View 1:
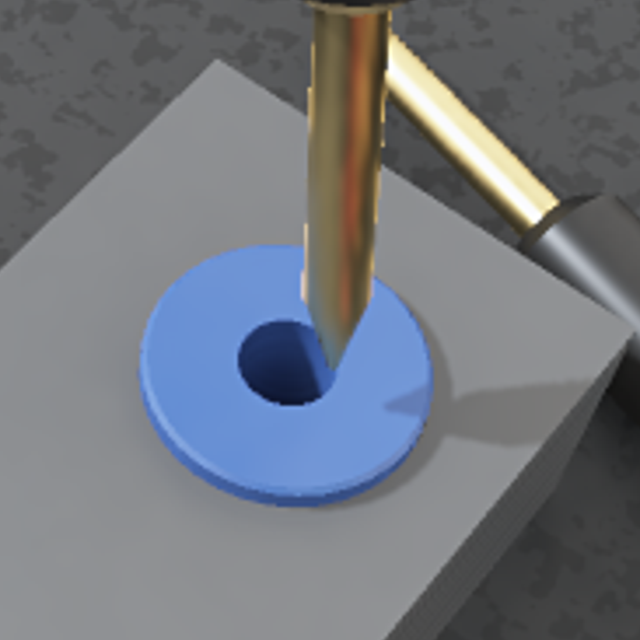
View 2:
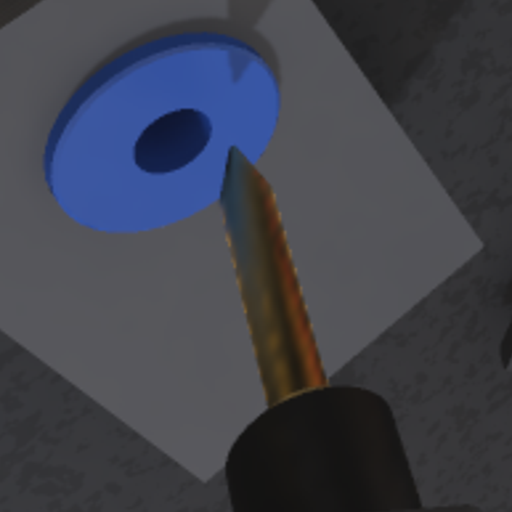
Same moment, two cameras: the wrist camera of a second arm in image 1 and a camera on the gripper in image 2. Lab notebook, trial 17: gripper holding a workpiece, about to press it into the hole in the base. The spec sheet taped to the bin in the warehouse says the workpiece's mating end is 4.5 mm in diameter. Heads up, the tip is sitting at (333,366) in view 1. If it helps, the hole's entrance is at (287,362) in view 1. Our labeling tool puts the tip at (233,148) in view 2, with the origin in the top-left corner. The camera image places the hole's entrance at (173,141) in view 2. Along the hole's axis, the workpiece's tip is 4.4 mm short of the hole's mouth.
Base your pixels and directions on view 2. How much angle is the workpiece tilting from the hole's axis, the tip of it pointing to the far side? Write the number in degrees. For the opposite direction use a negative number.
7
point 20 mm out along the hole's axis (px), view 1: (329,198)
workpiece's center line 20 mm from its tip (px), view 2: (275,307)
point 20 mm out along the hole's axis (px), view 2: (272,281)
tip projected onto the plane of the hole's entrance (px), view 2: (212,120)
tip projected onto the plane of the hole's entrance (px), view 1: (323,399)
